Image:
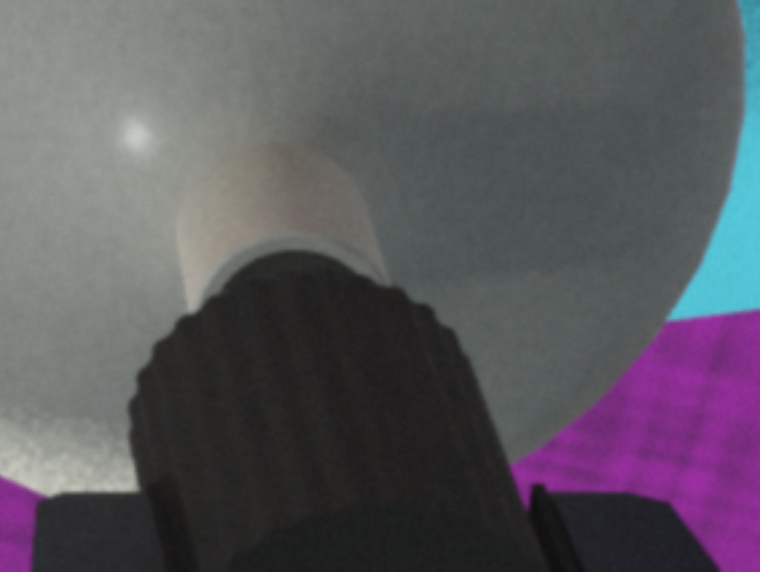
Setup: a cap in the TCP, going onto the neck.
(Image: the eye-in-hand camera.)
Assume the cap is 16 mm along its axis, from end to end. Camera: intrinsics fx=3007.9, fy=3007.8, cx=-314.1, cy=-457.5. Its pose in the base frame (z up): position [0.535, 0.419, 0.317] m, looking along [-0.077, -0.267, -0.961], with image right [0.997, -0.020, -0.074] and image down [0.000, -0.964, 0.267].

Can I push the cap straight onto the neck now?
Not yet. Swing the cap's tail end 2.2° left and 8.3° towards the camera, pivoting on its leading end. Shift the cap 1 mm away from the camera. Then push it straight on.
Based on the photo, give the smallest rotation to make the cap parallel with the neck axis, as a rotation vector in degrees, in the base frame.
[-8, -4, 0]
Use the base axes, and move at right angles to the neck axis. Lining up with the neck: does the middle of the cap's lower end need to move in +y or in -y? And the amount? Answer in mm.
-y, 1 mm
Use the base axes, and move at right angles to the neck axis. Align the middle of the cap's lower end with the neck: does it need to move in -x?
no
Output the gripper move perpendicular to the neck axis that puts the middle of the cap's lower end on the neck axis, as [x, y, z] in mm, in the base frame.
[0.8, -0.7, 0.0]
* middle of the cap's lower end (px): (301, 413)
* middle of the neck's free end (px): (294, 324)
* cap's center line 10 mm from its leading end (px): (343, 558)
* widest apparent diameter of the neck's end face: 205 px
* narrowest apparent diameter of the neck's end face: 179 px
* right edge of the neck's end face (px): (395, 305)
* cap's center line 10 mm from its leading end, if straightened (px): (328, 534)
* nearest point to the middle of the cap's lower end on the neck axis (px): (318, 427)
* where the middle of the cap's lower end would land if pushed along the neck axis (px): (278, 311)
